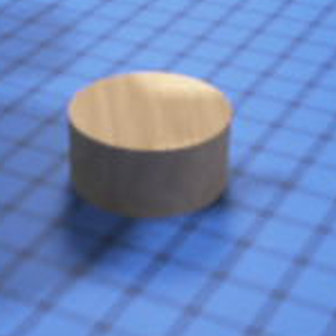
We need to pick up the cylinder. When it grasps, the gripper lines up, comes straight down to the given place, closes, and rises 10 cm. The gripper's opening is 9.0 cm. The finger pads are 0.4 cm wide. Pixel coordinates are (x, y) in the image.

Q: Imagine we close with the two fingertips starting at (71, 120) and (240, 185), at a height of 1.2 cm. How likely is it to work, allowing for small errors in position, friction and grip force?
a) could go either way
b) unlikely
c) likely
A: c
